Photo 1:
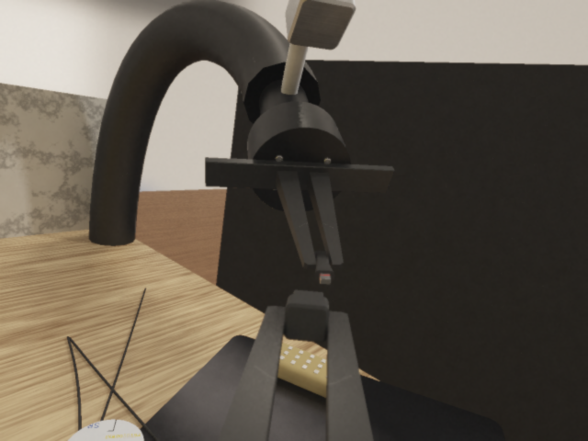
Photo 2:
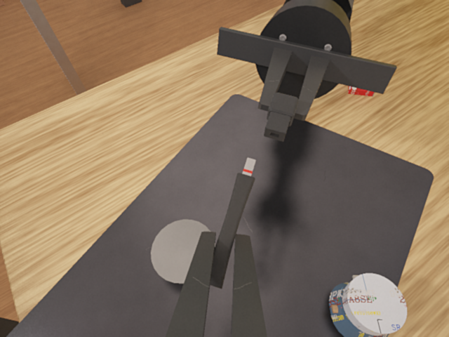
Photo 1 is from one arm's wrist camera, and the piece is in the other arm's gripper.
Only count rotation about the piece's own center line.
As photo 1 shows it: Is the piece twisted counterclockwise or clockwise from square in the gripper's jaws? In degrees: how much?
0 degrees
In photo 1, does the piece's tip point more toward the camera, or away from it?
Toward
